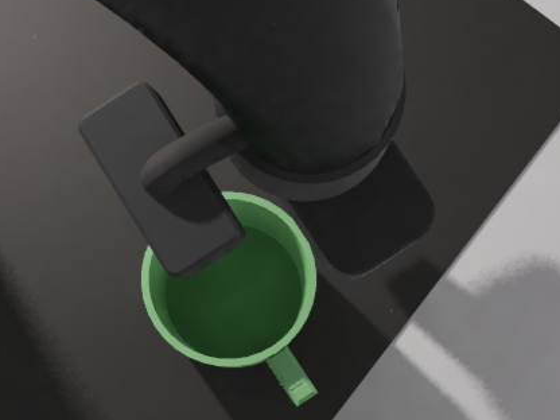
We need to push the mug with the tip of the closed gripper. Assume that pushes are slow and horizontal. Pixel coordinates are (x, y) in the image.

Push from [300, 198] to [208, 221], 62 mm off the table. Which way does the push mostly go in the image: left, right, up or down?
left

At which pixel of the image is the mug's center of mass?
[237, 297]

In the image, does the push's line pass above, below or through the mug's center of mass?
Above it

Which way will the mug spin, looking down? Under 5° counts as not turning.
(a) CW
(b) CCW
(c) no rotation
b
